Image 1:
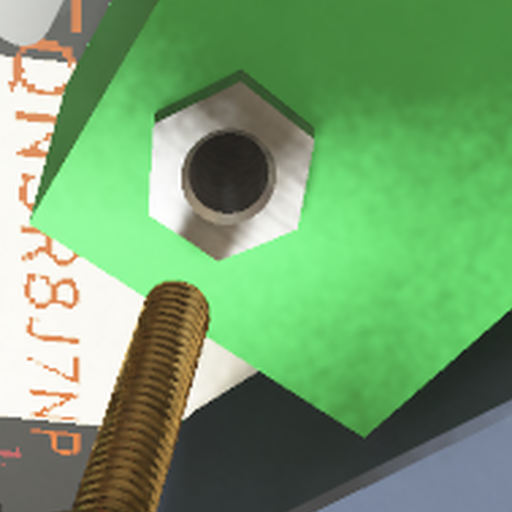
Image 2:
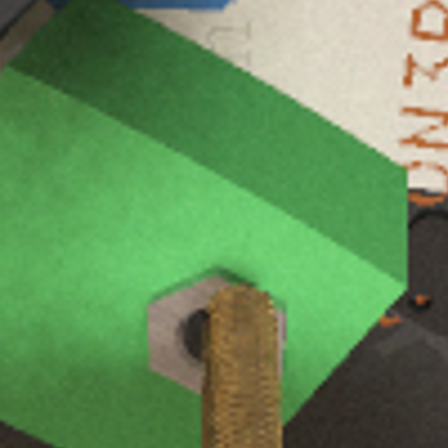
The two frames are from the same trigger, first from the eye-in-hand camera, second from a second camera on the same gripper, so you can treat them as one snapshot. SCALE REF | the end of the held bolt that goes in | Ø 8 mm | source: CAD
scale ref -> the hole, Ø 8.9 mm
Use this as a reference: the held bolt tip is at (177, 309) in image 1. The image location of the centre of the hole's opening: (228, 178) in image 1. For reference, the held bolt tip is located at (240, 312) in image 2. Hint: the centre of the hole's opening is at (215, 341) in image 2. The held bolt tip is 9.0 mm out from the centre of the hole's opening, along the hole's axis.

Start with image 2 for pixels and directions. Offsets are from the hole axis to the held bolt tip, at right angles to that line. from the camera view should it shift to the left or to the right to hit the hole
to the left
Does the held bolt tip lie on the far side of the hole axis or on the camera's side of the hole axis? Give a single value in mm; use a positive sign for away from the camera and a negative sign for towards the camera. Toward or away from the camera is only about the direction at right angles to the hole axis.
-11.3
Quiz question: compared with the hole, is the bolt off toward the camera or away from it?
Toward it
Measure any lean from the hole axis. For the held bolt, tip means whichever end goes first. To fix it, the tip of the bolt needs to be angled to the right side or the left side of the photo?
It needs to be angled to the right side.
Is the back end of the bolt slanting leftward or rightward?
It slants rightward.
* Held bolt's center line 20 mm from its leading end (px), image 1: (141, 423)
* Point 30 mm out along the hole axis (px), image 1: (219, 348)
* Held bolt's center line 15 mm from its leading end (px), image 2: (241, 392)
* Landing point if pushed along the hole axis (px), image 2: (250, 272)
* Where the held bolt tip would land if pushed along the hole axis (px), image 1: (182, 264)
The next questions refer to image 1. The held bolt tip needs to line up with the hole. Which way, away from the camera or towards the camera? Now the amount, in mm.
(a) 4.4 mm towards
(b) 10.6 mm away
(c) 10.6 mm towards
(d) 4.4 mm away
c
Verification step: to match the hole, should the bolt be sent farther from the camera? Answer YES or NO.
NO
